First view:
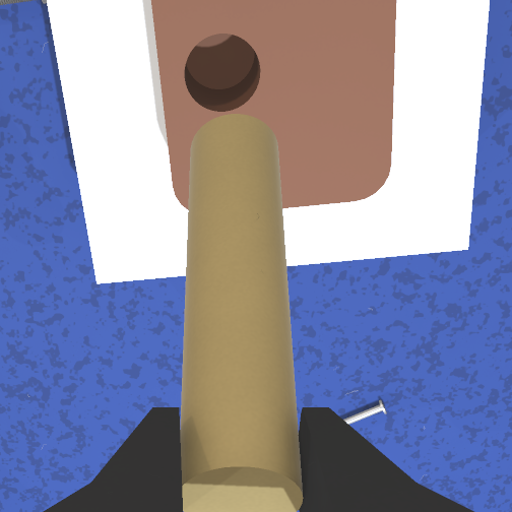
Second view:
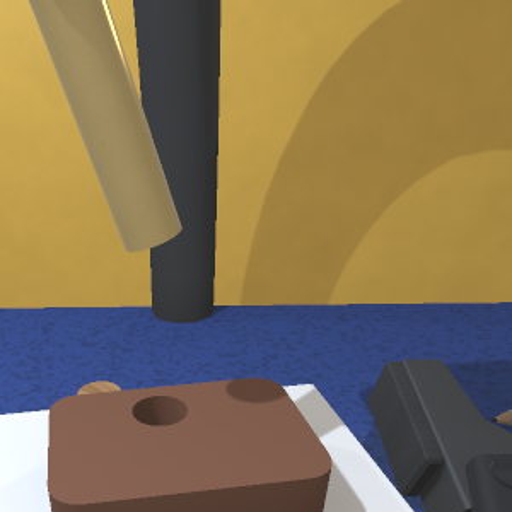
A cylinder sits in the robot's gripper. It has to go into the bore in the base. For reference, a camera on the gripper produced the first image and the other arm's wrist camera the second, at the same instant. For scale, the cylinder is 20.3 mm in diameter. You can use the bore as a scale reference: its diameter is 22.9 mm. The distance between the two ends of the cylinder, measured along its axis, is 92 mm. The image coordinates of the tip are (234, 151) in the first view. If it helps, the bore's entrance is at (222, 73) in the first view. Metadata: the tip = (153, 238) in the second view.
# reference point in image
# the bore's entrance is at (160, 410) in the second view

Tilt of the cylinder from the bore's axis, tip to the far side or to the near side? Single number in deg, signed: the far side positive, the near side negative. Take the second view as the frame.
-1
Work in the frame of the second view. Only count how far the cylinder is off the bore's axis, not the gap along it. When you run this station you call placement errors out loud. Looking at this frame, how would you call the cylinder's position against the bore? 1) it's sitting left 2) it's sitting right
1
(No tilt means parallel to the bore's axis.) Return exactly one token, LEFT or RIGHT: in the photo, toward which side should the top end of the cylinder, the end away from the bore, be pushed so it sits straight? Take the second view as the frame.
RIGHT
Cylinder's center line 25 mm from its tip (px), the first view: (235, 223)
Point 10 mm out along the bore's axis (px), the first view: (223, 82)
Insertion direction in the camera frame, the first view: [0.03, -0.54, 0.84]
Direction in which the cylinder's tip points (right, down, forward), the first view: [0.04, -0.78, 0.63]
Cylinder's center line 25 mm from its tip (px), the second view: (126, 163)
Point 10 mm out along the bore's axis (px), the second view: (159, 389)
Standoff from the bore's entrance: 70 mm
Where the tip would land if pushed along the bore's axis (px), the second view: (157, 411)
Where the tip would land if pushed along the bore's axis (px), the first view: (223, 76)
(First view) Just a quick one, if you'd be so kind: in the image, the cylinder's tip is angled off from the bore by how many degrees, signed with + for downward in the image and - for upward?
-18°
